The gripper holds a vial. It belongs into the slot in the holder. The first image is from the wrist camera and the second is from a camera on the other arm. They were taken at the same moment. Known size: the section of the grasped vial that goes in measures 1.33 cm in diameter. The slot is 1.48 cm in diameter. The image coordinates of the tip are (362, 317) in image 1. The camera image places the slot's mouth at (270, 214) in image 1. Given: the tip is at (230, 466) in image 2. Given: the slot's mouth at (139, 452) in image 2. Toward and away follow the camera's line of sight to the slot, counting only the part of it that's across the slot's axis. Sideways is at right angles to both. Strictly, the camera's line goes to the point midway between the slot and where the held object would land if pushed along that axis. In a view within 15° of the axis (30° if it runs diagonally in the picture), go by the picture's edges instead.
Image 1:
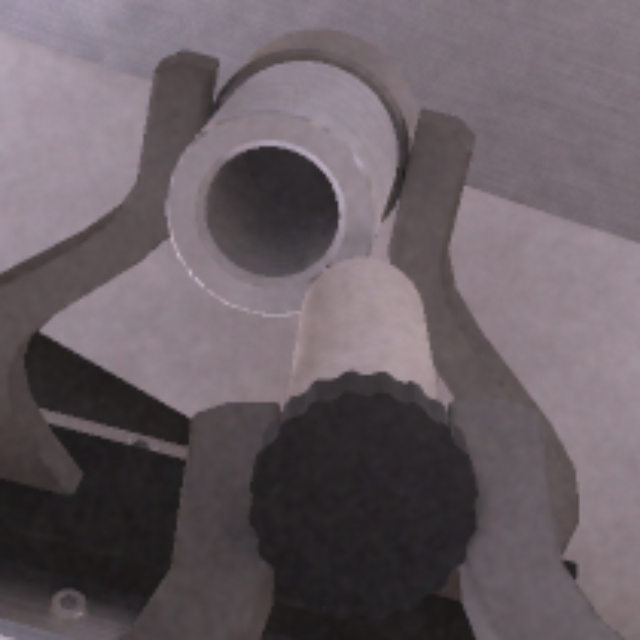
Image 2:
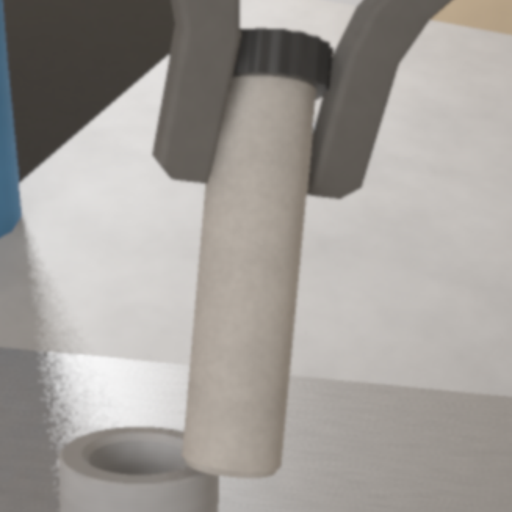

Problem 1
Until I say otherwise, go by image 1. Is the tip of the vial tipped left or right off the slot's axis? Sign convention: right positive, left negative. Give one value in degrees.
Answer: -3.2

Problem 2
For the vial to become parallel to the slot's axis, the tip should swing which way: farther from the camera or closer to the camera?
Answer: closer

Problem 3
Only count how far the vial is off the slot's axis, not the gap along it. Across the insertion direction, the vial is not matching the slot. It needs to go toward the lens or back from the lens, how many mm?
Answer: Toward the lens, 6.1 mm.

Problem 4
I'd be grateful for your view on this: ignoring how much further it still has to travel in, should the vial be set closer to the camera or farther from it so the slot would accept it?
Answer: closer

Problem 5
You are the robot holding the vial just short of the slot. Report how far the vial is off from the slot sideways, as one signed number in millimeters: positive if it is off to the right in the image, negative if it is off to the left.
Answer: +13.4 mm

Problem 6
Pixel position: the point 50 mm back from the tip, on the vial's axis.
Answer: (363, 480)

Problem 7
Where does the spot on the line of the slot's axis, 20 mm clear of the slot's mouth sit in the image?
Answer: (234, 279)

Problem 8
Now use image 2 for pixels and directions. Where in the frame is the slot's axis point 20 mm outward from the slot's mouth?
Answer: (139, 316)

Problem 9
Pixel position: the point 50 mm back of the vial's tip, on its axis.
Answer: (264, 88)

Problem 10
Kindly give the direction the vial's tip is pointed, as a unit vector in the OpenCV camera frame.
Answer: [-0.08, 1.00, 0.06]

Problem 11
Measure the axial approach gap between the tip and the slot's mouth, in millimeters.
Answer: 1.2 mm

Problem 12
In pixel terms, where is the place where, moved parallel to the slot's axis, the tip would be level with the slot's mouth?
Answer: (230, 474)

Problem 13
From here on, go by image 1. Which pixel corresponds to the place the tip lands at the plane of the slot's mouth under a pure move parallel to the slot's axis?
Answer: (363, 312)

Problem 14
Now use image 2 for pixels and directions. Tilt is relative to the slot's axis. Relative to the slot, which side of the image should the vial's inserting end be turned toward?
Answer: Right

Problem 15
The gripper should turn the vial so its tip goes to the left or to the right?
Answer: So the tip goes to the right.
